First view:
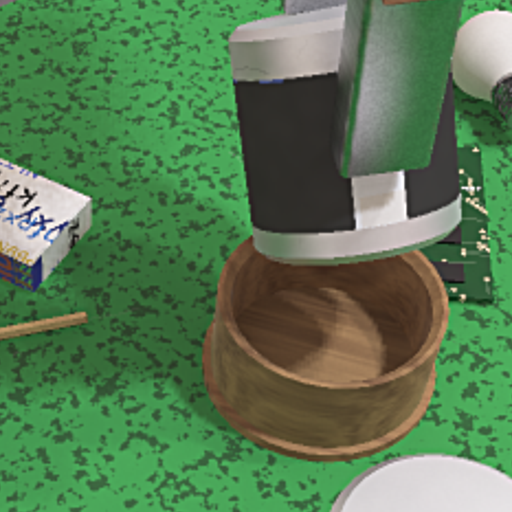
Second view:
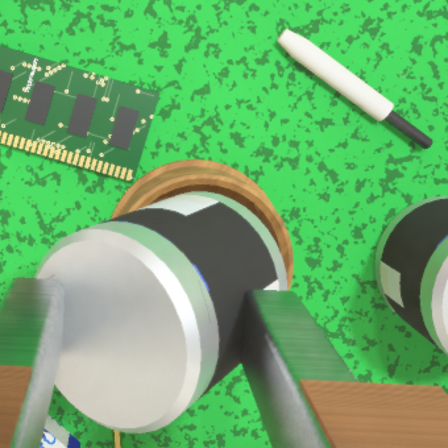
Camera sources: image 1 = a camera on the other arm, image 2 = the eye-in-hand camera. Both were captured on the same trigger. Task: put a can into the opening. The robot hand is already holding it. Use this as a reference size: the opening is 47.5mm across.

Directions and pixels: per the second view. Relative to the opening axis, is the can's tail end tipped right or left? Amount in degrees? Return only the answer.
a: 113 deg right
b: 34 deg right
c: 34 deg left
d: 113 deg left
c
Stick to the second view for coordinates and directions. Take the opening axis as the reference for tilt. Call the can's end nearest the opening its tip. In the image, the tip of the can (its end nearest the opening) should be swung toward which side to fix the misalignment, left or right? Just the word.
left
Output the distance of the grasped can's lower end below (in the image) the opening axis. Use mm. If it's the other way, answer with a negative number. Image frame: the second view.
-2.4
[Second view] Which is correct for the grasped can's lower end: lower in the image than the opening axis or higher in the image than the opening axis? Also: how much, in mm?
2.4 mm higher
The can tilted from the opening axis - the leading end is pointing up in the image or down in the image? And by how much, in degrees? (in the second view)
4 deg up
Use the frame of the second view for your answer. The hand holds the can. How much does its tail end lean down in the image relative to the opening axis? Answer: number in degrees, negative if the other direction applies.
4
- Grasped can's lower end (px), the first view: (356, 238)
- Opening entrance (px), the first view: (332, 297)
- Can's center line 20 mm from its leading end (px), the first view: (347, 148)
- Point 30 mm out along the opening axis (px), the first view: (353, 203)
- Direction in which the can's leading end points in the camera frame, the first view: [0.18, 0.91, 0.37]
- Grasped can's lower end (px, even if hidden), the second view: (210, 272)
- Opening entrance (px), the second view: (202, 265)
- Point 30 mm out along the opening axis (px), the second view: (214, 292)
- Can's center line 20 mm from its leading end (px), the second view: (172, 295)
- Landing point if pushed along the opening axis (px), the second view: (203, 257)
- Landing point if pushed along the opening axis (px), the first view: (342, 296)
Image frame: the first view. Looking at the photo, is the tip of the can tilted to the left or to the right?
To the right.
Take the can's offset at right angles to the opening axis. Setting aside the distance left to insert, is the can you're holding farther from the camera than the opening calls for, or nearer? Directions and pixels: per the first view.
Farther
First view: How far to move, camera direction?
0.9 mm toward the camera.
